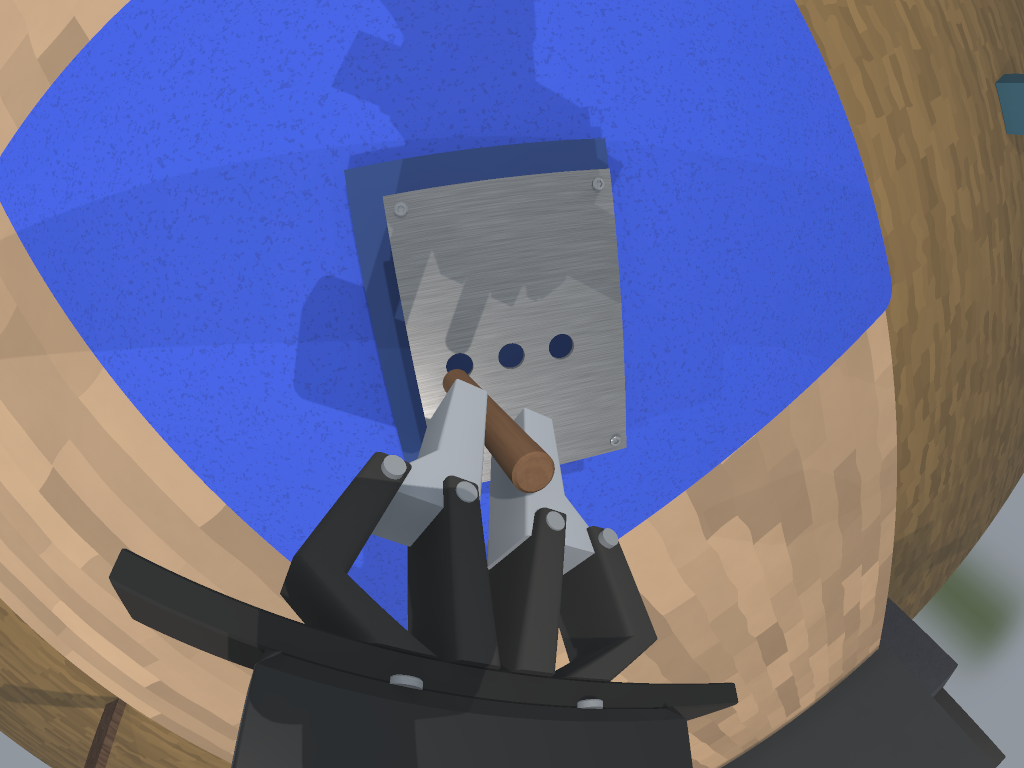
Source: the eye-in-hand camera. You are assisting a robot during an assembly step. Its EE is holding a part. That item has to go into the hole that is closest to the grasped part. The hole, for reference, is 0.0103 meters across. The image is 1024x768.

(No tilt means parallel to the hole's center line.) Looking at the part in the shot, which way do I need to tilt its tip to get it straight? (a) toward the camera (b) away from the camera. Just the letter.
a
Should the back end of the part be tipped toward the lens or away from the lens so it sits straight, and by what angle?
Away from the lens, 2.5°
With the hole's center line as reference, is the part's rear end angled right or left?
right
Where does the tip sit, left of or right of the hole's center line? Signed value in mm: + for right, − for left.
-3
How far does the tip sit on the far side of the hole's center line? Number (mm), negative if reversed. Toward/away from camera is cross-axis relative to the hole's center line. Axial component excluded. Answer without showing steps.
0
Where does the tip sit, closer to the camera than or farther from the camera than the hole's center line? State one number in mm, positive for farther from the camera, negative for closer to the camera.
0
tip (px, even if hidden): [455, 382]
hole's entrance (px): [459, 366]
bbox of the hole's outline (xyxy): [446, 353, 473, 379]
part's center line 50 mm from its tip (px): [501, 435]
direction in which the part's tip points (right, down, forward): [-0.32, -0.25, 0.91]
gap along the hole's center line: 14 mm
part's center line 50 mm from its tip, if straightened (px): [477, 452]
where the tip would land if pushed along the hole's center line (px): [451, 369]
